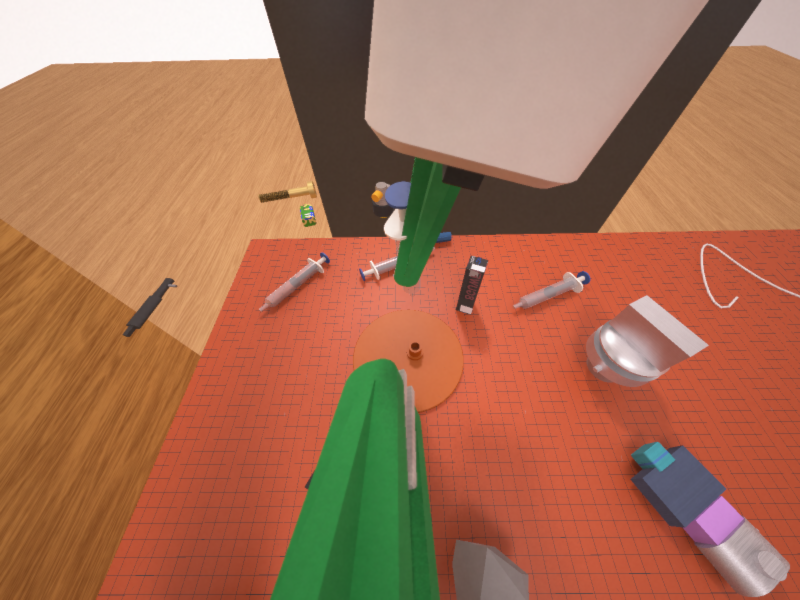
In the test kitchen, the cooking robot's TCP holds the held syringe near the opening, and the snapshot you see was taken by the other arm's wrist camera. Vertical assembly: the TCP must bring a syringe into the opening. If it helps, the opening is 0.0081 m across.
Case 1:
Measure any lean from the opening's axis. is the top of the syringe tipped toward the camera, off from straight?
yes
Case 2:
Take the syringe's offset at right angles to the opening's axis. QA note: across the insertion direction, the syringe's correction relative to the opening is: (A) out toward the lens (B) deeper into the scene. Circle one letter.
A
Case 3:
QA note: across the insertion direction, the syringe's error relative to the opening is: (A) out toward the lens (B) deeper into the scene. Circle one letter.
B
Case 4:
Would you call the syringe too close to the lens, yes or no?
No
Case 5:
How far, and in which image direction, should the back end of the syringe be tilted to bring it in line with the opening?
3.1° to the right
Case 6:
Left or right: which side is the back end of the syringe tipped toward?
Left
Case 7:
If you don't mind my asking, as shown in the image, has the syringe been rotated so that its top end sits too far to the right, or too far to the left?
Its top end sits 3.1° too far to the left.
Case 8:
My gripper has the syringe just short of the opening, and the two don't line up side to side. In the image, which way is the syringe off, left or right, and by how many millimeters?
Left, 3.4 mm
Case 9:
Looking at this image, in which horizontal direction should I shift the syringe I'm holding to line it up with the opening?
To the right.
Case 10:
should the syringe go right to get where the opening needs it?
yes
